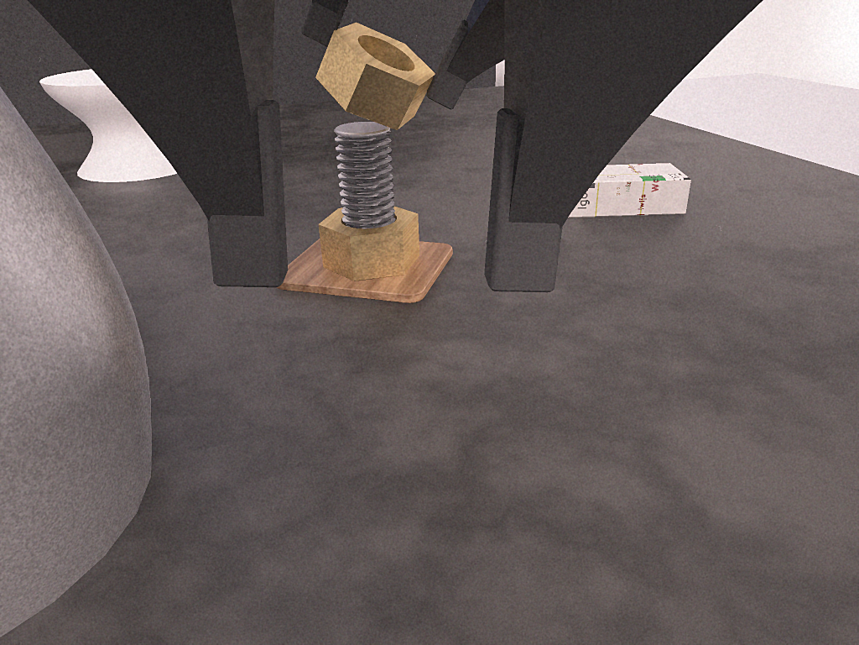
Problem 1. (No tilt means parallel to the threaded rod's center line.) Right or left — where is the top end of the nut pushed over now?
It is pushed over to the right.
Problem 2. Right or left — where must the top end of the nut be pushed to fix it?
It must be pushed to the left.
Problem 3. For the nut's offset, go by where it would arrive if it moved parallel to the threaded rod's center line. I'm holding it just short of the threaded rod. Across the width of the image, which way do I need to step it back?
To the left.
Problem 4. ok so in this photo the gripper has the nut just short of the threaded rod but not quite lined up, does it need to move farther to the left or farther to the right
farther to the left
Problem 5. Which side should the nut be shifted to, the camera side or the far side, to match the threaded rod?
The camera side, 4.6 mm.
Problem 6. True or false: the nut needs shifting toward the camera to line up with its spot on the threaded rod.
True
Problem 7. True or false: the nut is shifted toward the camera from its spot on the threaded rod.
False
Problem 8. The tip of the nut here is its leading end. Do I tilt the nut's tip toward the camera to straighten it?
Yes.
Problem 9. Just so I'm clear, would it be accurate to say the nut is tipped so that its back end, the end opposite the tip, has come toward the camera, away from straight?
Yes
